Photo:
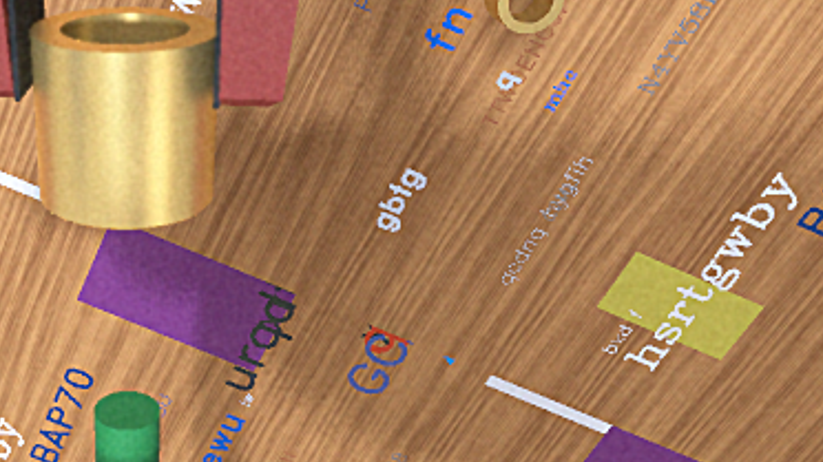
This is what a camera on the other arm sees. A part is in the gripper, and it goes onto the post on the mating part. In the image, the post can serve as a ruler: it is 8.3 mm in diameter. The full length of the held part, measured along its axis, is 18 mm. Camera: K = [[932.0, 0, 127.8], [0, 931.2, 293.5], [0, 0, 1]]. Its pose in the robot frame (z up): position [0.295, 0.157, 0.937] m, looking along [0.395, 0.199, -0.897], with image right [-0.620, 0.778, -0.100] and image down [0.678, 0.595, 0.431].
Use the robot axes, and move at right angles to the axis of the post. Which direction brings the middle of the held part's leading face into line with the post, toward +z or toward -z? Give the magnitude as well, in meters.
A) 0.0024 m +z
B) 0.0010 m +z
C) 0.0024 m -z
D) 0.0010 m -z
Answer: B
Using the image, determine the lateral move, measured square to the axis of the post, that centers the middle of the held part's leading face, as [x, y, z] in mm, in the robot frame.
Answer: [0.1, 0.0, 1.0]
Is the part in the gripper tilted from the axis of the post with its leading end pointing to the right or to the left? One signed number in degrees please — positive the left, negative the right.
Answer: -0.1
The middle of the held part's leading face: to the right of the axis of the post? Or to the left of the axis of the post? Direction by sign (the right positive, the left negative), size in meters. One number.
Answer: 0.0002
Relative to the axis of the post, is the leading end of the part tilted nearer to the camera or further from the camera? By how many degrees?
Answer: 0.2 degrees further
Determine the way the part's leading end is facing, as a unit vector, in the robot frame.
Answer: [0.78, 0.62, -0.06]
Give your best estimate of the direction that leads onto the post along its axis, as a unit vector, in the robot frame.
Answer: [0.78, 0.62, -0.06]
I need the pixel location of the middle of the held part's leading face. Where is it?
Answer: [126, 193]
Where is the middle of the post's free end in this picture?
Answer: [127, 410]
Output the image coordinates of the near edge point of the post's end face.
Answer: [127, 430]
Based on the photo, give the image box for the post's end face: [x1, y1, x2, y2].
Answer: [94, 390, 160, 430]
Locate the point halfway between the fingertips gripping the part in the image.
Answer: [124, 86]
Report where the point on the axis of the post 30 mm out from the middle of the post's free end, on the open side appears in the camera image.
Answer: [124, 186]
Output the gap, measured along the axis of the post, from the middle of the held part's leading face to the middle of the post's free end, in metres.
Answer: 0.0287
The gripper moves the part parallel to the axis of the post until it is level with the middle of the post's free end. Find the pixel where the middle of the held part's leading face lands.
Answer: [128, 405]
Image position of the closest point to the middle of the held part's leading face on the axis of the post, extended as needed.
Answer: [124, 197]
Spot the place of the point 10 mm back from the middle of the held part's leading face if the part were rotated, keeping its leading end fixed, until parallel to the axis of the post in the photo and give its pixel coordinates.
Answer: [125, 106]
